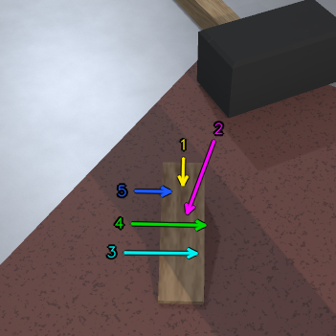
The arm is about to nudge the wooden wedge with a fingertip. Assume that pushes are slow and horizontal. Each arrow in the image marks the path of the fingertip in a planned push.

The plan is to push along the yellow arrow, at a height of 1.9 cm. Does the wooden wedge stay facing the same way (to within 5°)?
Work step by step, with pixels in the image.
The push goes from [183, 158] to [182, 184].
In the image, it goes mostly down.
The center of mass is at [182, 219]. Projected to the push's height, it's at [182, 212].
The push's line passes through the center of mass.
Pushing down, through the center of mass, slides it with almost no turn.
Answer: Yes.
